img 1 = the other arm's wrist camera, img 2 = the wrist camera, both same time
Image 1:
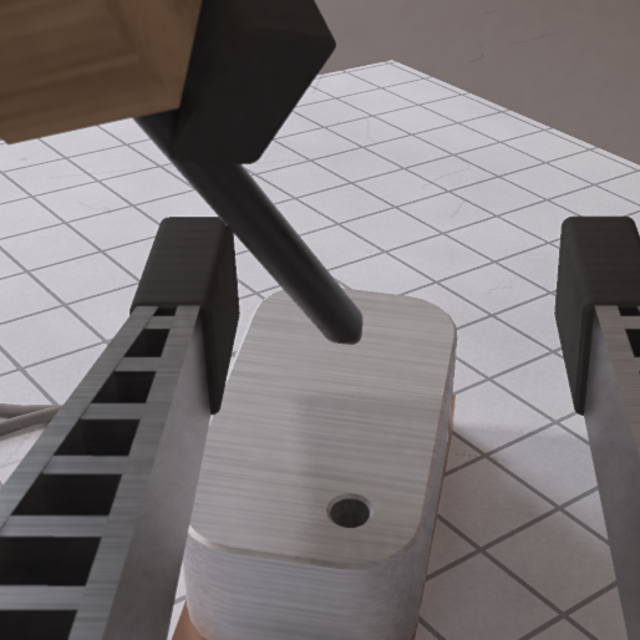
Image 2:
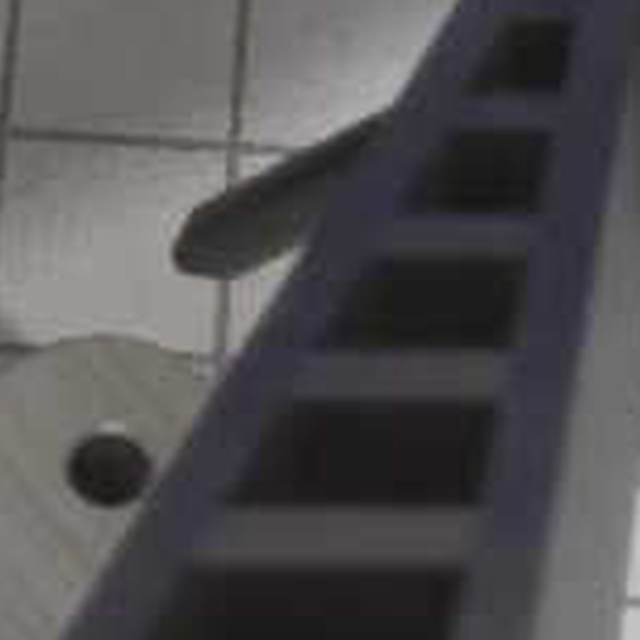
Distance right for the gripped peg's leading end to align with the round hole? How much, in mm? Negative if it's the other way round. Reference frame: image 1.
0.0
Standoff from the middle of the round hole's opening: 29.5 mm
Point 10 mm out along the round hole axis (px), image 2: (132, 402)
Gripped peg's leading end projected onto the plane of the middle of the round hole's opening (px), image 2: (116, 459)
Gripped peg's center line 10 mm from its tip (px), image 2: (300, 199)
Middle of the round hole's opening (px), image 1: (350, 510)
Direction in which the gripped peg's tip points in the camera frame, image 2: [-0.77, 0.38, 0.51]

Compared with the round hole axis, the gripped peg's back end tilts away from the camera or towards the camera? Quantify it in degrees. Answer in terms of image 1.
Towards, 20.9°

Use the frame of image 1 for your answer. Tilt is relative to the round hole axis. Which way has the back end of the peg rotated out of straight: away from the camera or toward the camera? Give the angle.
Toward the camera, 20.9°
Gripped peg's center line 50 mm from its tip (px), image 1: (115, 55)

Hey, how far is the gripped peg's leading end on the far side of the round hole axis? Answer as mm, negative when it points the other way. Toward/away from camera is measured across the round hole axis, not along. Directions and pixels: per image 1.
-0.6
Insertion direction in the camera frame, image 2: [-0.33, 0.53, 0.78]
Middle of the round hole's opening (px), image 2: (111, 465)
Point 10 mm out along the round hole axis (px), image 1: (351, 455)
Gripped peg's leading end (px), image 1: (353, 336)
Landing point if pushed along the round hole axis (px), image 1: (350, 513)

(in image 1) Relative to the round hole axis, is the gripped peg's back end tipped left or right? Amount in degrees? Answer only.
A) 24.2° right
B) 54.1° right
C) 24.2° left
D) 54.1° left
C
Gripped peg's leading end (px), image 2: (185, 258)
